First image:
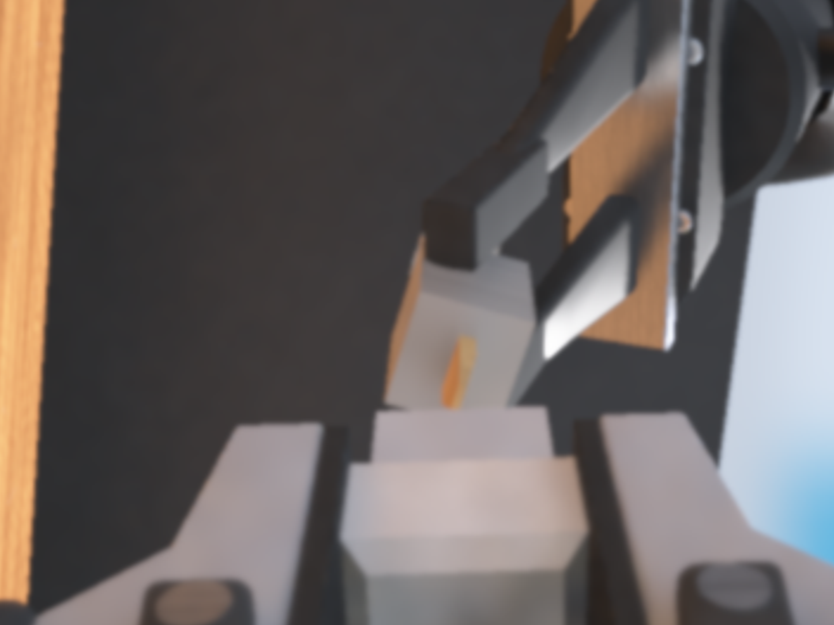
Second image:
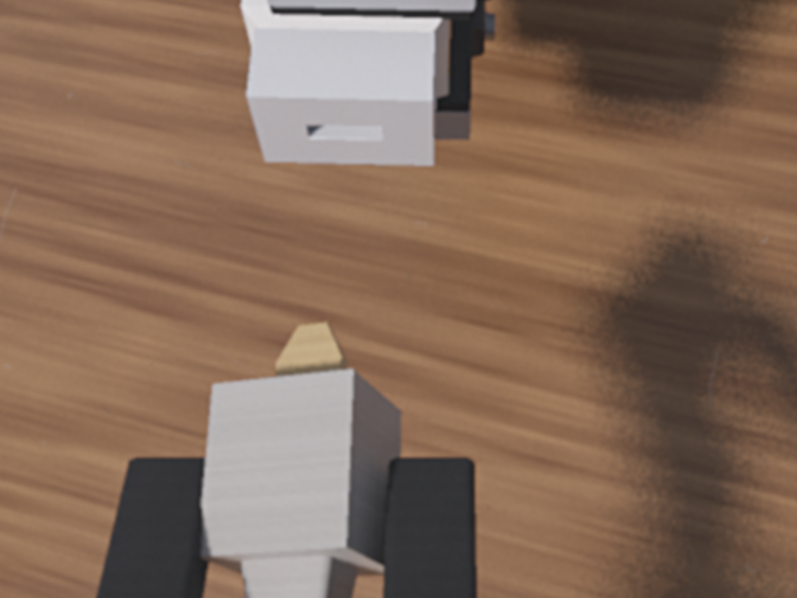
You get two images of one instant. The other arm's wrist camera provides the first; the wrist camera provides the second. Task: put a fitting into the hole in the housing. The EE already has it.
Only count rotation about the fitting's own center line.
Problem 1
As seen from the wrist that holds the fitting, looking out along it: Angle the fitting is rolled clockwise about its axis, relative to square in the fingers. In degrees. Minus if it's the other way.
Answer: -18
